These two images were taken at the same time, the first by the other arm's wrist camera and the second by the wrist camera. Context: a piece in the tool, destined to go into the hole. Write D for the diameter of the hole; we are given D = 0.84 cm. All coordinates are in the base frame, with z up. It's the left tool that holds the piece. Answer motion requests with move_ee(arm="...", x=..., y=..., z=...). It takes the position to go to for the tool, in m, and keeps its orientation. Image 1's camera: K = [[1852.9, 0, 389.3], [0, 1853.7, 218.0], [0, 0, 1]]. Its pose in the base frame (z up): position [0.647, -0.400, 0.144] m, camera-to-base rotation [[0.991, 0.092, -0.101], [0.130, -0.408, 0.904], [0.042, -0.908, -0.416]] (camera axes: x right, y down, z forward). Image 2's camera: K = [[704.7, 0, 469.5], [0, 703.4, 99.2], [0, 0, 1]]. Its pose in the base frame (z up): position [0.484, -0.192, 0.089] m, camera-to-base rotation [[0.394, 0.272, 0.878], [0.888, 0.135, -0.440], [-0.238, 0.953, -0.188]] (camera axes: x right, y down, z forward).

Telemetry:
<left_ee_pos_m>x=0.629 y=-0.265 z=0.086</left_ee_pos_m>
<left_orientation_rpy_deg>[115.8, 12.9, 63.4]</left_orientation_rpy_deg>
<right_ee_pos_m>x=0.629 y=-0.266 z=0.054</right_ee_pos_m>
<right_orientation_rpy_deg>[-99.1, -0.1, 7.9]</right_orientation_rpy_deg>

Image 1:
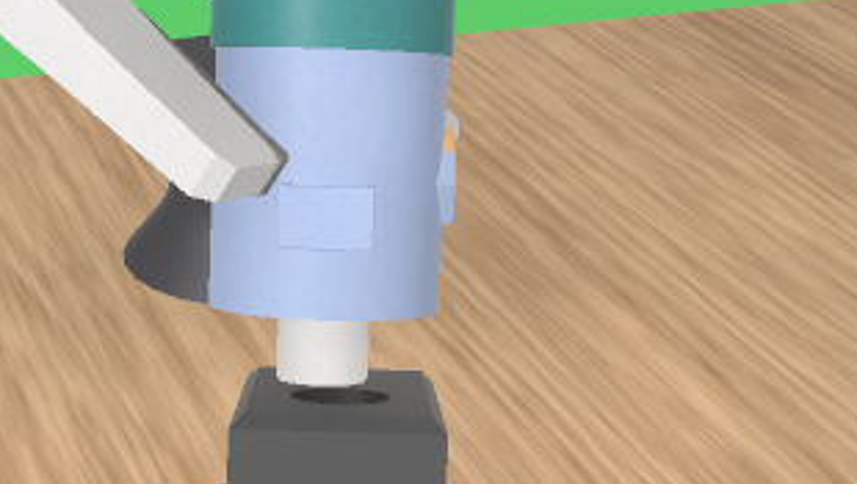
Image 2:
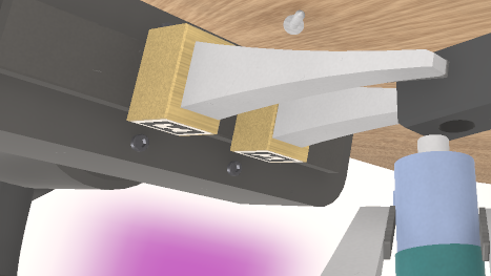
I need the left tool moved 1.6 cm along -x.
move_ee(arm="left", x=0.613, y=-0.265, z=0.086)

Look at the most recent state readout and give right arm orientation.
[-99.1, -0.1, 7.9]
